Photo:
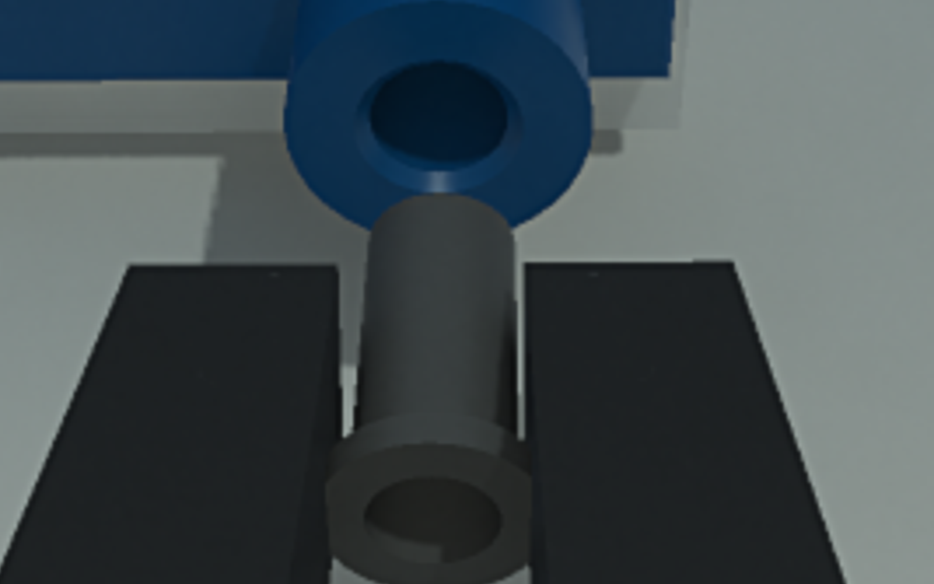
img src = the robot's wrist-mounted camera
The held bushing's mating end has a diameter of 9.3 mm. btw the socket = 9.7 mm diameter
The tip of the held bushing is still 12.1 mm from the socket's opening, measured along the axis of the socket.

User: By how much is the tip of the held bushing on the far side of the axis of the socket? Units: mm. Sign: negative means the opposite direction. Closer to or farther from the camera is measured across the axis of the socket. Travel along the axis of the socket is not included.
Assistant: 0

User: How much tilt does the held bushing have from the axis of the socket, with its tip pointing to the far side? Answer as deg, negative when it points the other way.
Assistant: -1

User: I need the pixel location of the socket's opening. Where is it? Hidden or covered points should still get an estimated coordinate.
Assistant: (438, 128)

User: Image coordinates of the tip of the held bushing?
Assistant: (441, 248)

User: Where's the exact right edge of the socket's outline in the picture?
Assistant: (508, 129)

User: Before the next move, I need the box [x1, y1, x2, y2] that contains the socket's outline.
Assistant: [369, 72, 507, 181]

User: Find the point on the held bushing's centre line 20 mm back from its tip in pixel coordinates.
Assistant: (433, 512)

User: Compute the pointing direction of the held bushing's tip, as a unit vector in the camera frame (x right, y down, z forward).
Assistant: [0.02, -0.58, 0.82]

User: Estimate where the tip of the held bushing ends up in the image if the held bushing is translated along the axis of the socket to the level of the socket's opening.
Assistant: (443, 128)

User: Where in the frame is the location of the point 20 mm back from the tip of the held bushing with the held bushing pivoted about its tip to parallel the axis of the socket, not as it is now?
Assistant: (438, 506)
